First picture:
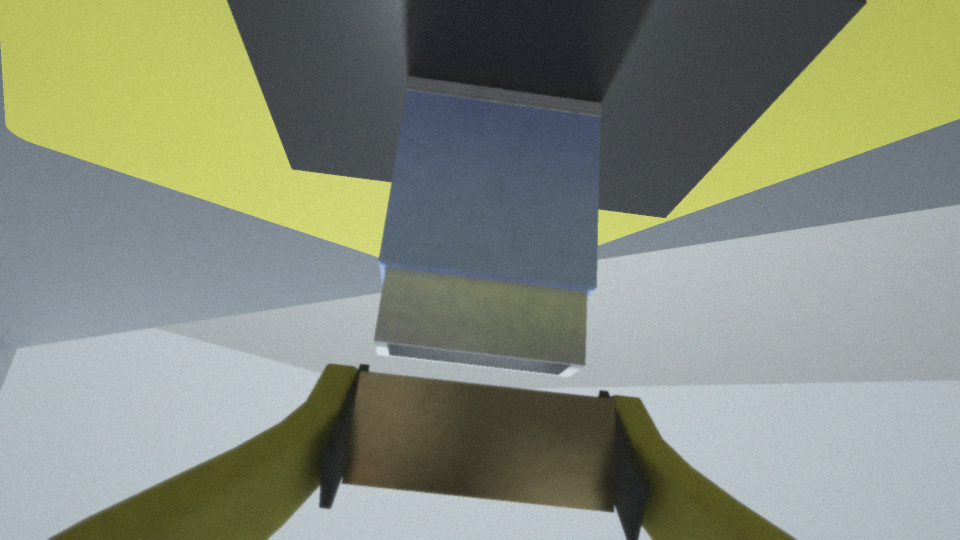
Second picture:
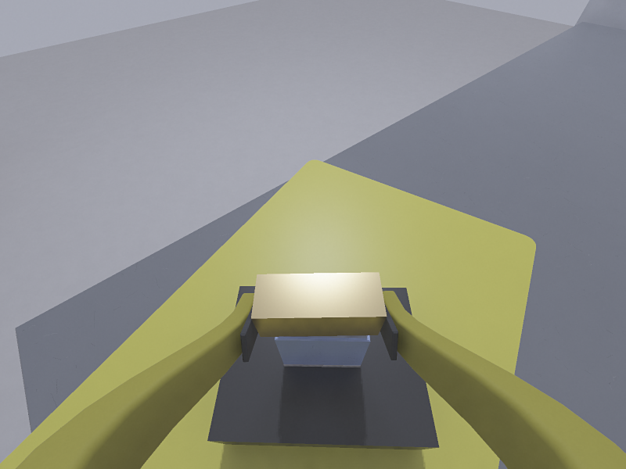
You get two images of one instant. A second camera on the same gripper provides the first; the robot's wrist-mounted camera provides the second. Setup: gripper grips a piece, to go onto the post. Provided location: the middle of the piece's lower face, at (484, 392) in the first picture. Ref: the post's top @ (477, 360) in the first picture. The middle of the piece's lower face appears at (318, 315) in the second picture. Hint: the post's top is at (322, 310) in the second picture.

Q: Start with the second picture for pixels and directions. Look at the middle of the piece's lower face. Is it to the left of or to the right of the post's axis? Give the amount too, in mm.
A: Left, 2 mm

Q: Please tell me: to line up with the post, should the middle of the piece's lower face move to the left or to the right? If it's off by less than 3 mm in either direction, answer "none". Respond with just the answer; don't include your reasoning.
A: none

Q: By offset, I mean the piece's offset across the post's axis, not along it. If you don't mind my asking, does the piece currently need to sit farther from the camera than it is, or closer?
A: farther

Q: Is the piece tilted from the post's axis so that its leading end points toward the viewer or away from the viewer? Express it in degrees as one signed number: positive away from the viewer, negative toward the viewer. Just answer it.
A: 1

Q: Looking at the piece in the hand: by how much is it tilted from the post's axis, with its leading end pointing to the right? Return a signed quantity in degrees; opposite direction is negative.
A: 0

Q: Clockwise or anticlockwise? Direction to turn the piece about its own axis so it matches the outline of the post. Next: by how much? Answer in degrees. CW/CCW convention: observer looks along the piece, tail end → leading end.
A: Clockwise, 2 deg

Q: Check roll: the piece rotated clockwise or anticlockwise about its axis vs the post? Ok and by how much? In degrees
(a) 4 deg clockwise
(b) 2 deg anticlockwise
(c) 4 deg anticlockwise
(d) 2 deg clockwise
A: b
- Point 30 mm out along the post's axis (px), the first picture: (463, 499)
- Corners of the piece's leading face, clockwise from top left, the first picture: (360, 370), (614, 398), (590, 411), (369, 387)
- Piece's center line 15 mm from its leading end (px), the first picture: (477, 465)
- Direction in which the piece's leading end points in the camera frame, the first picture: [0.10, -0.92, 0.38]
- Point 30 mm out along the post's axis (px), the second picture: (322, 280)
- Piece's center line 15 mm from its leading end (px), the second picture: (318, 301)
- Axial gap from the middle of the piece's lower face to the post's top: 8 mm
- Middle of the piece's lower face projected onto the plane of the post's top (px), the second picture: (318, 321)
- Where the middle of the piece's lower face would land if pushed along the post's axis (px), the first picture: (487, 355)

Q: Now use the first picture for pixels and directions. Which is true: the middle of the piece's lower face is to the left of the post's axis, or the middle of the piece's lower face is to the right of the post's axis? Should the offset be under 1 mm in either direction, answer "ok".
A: Right
